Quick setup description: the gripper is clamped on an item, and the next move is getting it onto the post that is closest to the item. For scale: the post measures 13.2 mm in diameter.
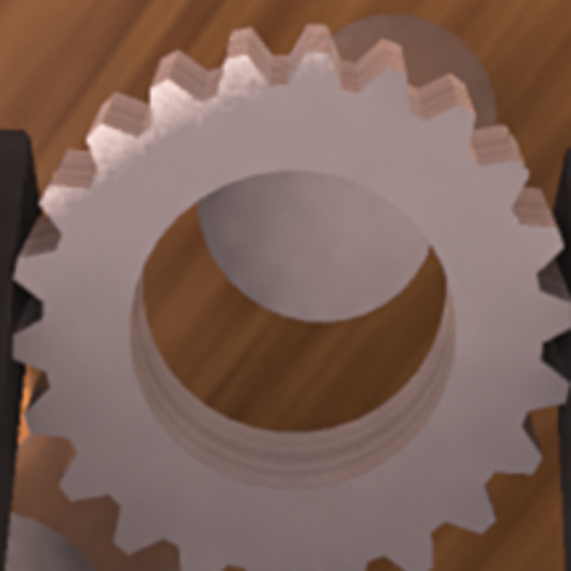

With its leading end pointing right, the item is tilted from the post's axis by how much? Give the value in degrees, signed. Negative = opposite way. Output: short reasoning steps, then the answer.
Leading end at [294, 285]
10 mm back along its center line: [292, 343]
If it were straight, that would be at [249, 339]
The difference has a component of 42.0 px right
At about 20.67 px/mm, that's 42.0 / 20.67 = 2.0 mm
Its rear end leans asin(2.0 / 10) = 12° that way, so its leading end points left
So: -12

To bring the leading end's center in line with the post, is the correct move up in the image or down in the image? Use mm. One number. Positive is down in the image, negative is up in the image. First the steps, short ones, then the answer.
Leading end at [294, 285], post at [315, 201]
Gap along the axis ≈ 4.7 mm
Pushed straight on, it lands at [313, 262]
Its miss has a component of 61.9 px down in the image
Scale that way ≈ 18.36 px/mm
Offset = 61.9 / 18.36 = 3.4 mm
So: -3.4
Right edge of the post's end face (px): [437, 206]
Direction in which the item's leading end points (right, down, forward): [-0.02, -0.09, 1.00]
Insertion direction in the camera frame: [0.19, -0.08, 0.98]
